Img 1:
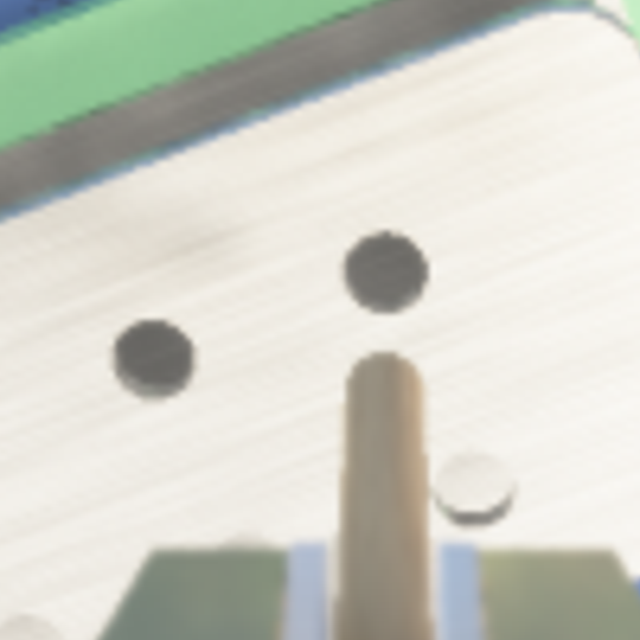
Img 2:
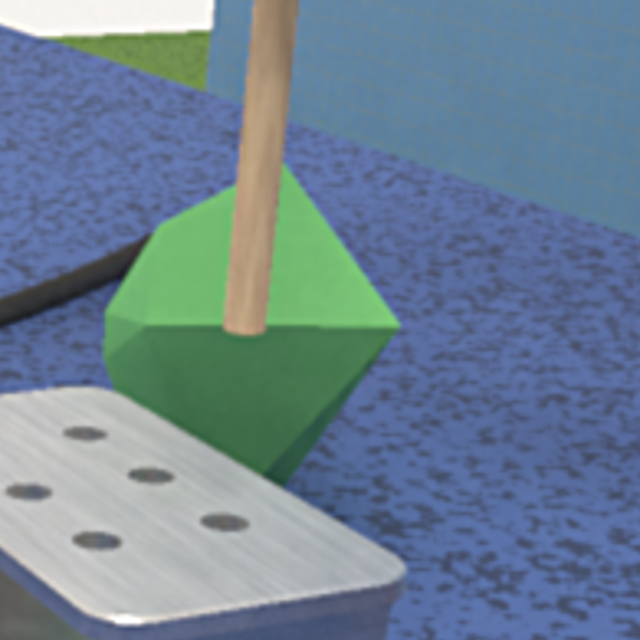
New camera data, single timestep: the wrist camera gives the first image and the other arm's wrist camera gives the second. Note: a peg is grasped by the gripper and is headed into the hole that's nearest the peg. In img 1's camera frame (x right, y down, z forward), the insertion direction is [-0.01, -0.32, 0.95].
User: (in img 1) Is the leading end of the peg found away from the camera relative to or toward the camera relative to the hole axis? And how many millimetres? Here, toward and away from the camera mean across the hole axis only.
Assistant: 0 mm
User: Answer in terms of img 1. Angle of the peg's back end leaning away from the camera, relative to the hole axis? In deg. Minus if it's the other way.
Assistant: 0.0
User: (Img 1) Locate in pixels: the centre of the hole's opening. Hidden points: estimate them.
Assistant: x=385, y=273
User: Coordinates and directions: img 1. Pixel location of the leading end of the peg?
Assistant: x=384, y=389
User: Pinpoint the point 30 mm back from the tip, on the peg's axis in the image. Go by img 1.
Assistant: x=383, y=583
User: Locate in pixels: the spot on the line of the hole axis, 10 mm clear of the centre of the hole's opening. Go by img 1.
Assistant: x=384, y=315
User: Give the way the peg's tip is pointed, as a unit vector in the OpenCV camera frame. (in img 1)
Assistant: [-0.01, -0.32, 0.95]
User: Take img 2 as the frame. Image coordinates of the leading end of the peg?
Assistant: x=244, y=328
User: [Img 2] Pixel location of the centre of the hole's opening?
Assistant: x=224, y=522
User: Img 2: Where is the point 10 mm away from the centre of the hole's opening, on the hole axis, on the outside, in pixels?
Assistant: x=232, y=446
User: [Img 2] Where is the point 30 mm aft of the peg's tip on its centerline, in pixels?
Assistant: x=269, y=73
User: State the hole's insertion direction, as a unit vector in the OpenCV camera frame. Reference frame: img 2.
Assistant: [-0.02, 0.90, 0.43]
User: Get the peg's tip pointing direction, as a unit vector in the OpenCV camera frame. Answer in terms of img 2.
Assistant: [-0.02, 0.90, 0.43]
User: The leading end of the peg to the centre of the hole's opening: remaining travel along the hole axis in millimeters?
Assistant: 25 mm
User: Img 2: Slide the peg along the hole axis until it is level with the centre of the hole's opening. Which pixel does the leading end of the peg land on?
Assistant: x=224, y=522
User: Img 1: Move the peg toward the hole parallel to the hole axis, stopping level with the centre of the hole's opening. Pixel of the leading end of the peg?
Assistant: x=385, y=273
